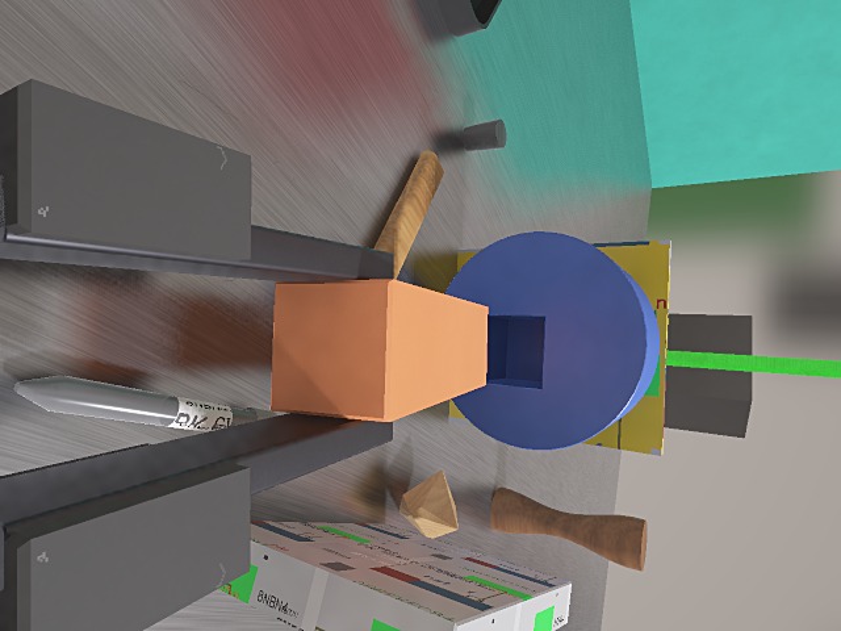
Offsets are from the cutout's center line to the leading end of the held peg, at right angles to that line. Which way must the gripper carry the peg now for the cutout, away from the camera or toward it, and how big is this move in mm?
Toward the camera, 15.8 mm.

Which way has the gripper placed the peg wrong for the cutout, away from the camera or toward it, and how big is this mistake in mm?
Away from the camera, 15.8 mm.

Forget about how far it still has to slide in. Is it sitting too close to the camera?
No

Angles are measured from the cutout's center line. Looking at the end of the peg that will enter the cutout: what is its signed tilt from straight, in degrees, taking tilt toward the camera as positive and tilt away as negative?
-11°

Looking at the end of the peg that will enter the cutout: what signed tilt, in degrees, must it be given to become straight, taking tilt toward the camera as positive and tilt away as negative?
11°

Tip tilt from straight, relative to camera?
11° away from the camera.

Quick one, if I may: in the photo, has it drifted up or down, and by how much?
Up, 2.6 mm

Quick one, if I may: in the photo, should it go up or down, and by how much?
Down, 2.6 mm

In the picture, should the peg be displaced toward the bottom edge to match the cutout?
Yes
